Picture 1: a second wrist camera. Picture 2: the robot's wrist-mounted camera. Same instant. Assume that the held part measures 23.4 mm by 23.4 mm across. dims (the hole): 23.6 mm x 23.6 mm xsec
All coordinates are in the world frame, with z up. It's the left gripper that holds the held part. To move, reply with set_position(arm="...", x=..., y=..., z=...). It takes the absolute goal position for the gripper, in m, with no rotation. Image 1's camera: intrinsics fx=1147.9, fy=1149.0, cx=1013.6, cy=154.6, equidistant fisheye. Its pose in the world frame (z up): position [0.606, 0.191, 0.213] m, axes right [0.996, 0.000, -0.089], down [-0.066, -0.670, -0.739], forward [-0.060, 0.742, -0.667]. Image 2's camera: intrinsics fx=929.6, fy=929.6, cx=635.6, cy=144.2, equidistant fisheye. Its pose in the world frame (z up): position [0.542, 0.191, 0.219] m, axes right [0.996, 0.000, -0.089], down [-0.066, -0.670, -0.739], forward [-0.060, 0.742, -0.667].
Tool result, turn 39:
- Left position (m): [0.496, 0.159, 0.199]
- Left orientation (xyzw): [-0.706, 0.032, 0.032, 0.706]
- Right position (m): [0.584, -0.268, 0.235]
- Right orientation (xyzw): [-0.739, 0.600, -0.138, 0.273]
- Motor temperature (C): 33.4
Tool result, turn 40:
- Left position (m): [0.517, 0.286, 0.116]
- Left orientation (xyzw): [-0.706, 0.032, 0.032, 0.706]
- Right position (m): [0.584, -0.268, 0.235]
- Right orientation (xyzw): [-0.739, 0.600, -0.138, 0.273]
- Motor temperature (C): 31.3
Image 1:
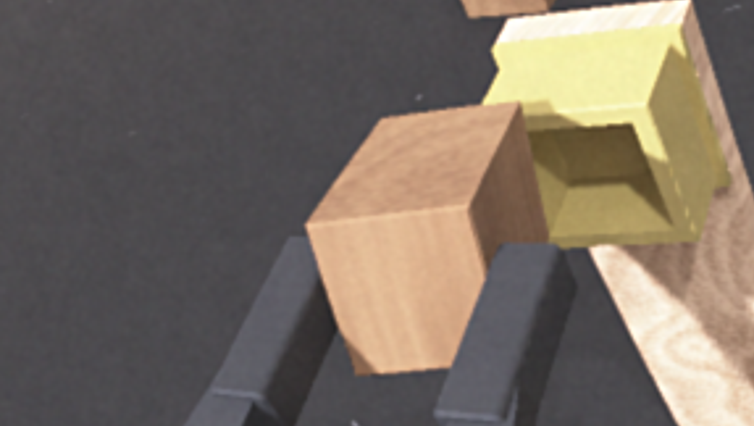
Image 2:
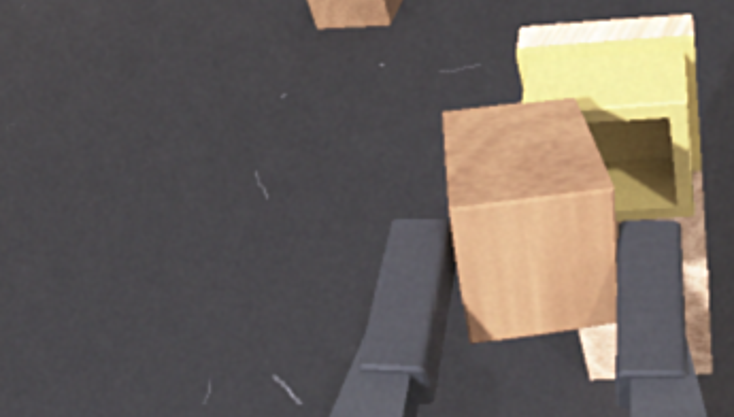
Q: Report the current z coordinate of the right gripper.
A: 0.235 m
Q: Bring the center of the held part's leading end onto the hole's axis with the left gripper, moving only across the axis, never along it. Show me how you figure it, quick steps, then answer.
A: Now at [0.517, 0.286, 0.116]
Move by [0.017, 0.000, -0.009]
x: 0.517 + 0.017 = 0.534
y: 0.286 + 0.000 = 0.286
z: 0.116 - 0.009 = 0.107
=> set_position(arm="left", x=0.534, y=0.286, z=0.107)
